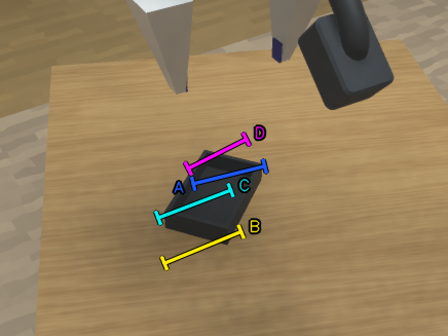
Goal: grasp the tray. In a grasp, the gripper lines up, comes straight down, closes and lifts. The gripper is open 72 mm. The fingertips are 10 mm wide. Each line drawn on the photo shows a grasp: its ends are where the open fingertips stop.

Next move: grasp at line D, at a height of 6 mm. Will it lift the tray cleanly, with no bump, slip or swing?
No
